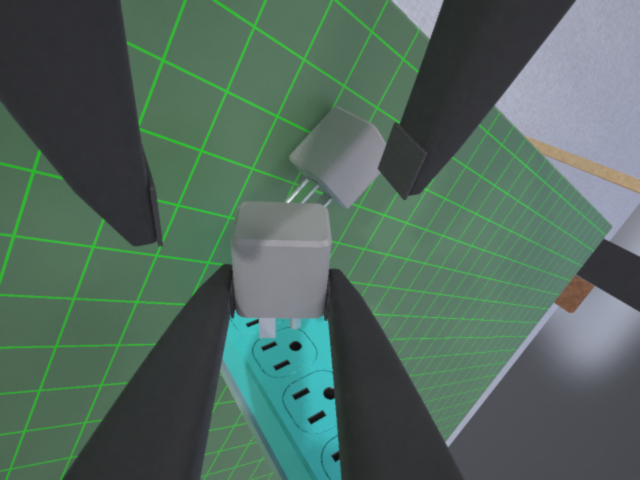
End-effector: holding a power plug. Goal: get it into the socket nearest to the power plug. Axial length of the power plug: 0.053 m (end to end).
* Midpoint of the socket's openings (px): [284, 350]
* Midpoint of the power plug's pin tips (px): [280, 325]
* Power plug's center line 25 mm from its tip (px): [281, 280]
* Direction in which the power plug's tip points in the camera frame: [-0.07, 0.82, 0.58]
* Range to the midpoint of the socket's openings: 20.0 cm
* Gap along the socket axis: 28 mm
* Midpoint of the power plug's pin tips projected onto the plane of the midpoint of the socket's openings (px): [280, 367]

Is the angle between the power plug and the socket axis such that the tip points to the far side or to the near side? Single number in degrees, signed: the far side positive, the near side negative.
0

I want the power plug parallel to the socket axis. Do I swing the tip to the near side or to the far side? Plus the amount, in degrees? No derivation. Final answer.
0 degrees

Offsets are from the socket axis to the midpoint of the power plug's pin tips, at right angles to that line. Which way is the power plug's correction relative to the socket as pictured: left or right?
Right

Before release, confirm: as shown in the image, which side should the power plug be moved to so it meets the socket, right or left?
Right

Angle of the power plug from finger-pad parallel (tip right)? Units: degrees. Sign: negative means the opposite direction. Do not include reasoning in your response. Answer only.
+1

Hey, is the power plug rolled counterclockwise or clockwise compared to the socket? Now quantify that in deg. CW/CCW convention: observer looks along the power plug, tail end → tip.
31 degrees clockwise

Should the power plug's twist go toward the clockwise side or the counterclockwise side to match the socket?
counterclockwise

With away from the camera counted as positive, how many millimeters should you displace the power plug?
10 mm

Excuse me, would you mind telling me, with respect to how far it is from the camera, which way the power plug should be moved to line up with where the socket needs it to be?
Farther from the camera
